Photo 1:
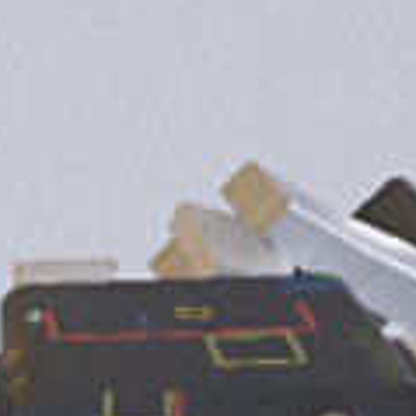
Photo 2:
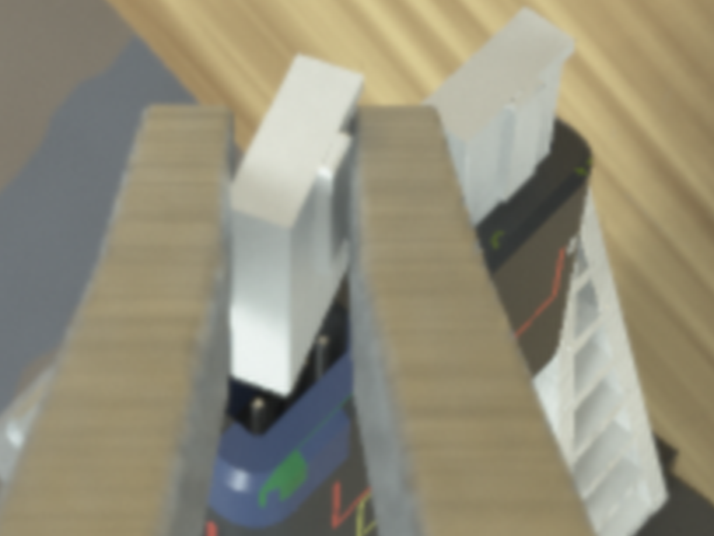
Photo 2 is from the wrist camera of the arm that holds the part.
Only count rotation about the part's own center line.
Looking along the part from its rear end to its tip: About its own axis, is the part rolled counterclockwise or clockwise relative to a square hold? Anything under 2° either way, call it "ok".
Clockwise

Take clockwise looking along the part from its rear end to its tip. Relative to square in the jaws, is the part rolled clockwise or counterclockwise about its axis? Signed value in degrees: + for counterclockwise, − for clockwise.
-22

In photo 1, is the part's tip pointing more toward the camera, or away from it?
Toward

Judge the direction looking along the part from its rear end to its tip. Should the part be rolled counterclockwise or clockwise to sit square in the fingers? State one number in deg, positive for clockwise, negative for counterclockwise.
-22

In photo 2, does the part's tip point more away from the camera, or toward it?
Away

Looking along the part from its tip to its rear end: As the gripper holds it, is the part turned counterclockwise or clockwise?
Counterclockwise
